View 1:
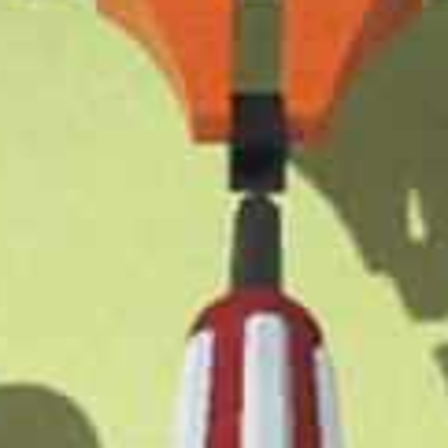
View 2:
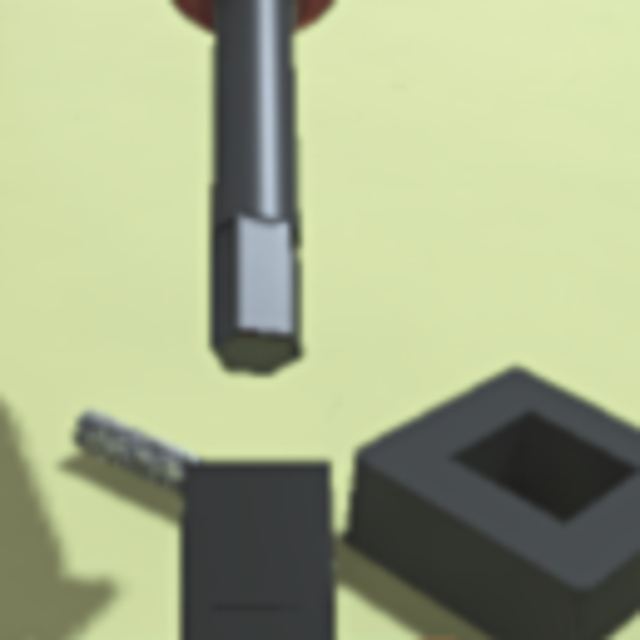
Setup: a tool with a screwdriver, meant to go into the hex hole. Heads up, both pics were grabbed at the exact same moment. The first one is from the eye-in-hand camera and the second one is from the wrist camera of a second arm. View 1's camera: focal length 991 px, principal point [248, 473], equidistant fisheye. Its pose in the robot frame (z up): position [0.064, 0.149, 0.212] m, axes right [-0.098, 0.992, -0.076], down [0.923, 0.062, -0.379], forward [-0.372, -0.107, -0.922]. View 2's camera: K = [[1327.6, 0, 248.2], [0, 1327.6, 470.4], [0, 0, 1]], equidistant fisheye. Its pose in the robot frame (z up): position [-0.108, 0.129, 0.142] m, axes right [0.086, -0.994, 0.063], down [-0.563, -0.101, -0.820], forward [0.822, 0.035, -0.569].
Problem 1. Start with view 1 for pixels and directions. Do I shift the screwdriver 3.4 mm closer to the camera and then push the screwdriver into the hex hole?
Not yet. Swing the screwdriver's tail end 2° closer to the camera, pivoting on its tip. Roll it 17° counterclockwise, as seen from its tail end. Then make that move, and slide it straight in.
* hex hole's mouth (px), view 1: [257, 162]
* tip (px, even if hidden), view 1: [257, 210]
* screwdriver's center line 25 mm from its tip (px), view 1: [256, 290]
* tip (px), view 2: [256, 357]
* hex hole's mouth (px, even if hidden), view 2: [256, 493]
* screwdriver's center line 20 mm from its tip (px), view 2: [254, 143]
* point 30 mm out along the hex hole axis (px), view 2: [253, 130]
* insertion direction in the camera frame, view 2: [0.01, 0.91, -0.42]
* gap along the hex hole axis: 12.1 mm
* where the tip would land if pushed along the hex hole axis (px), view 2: [258, 513]
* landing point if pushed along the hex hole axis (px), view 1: [257, 182]
